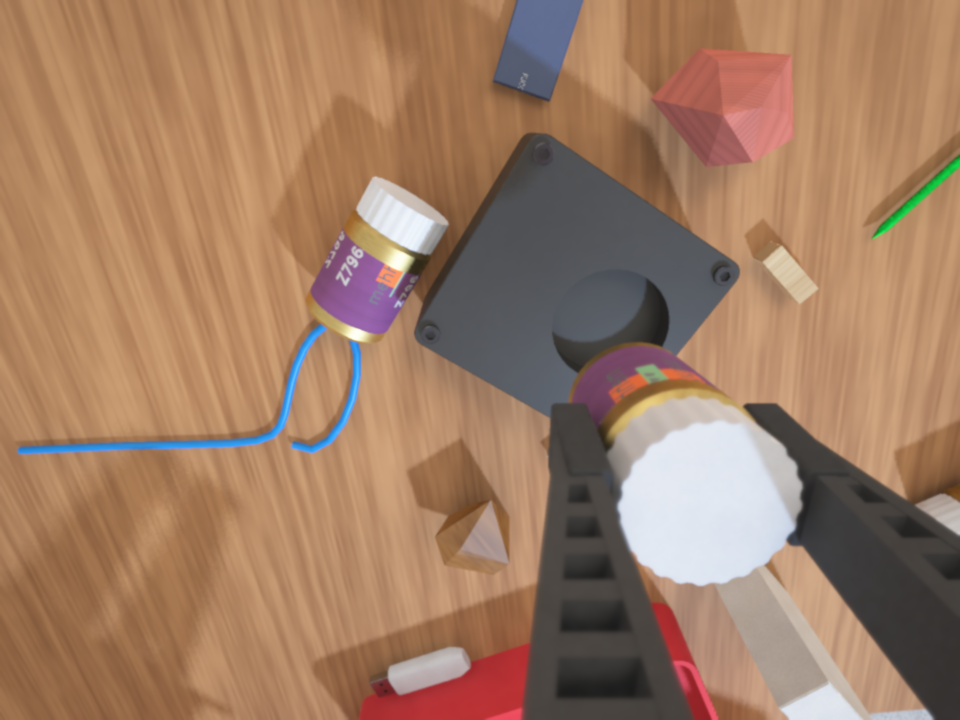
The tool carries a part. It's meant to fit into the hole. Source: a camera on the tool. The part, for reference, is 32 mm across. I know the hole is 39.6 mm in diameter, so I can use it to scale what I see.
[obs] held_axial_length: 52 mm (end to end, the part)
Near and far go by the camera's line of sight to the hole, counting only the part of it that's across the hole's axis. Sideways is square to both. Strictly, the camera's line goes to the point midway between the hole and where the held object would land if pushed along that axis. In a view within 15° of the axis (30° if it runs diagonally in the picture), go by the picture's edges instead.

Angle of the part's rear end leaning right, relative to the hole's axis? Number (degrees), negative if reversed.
4
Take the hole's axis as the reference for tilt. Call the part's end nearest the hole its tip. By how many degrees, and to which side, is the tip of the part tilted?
4° to the left
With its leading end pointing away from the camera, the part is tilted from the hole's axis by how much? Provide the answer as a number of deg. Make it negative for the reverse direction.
6
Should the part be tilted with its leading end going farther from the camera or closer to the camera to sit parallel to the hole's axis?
closer
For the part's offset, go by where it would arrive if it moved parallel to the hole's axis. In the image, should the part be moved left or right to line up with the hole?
Right
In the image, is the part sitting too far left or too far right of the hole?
Left
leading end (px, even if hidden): (630,401)
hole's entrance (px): (610,326)
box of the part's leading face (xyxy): [575, 348, 685, 452]
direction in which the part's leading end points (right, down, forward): [0.00, -0.26, 0.97]
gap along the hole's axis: 52.9 mm
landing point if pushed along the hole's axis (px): (591,332)
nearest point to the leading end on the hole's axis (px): (655,394)
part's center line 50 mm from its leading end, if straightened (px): (701,530)
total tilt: 7°
